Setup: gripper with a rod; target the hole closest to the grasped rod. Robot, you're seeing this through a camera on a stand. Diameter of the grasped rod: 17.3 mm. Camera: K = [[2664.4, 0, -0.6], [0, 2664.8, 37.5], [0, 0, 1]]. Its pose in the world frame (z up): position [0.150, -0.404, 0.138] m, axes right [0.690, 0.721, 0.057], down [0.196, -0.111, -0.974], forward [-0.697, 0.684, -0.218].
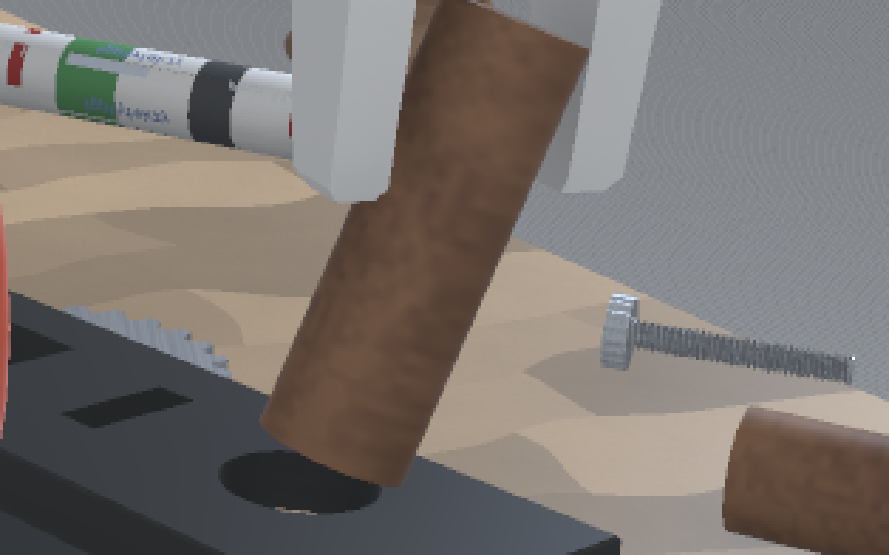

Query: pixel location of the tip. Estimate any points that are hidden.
(331, 451)
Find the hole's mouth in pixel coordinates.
(299, 481)
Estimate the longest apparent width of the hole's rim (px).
165 px
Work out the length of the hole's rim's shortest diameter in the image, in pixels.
60 px
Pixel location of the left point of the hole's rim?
(218, 472)
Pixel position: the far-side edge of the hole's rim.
(302, 452)
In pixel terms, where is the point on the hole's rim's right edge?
(382, 490)
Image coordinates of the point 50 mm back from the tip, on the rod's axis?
(508, 39)
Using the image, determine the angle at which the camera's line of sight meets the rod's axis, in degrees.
78.8 degrees
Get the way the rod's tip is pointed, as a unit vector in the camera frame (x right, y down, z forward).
[-0.38, 0.92, 0.10]
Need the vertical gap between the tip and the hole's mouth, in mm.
3 mm
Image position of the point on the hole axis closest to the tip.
(301, 455)
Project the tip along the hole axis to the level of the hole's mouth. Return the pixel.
(328, 477)
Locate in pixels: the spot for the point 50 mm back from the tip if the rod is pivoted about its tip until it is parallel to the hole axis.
(369, 14)
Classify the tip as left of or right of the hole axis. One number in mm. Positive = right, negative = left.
3
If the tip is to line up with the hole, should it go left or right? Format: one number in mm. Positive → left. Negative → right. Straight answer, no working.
3
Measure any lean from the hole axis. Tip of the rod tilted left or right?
Left
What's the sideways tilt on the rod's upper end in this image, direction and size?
Right, 17.8°
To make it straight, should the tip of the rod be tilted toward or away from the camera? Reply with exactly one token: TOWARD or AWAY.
AWAY
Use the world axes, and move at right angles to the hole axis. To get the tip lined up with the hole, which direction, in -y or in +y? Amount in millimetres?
-y, 4 mm
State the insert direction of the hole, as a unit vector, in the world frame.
[0.00, 0.00, -1.00]
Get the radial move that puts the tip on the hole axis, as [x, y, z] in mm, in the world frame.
[-1.2, -3.7, 0.0]
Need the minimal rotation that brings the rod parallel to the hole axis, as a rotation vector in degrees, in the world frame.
[18, -9, 0]
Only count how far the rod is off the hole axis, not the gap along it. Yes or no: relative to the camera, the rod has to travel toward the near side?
Yes
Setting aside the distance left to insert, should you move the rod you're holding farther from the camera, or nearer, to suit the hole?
Nearer
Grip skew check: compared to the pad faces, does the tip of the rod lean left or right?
left
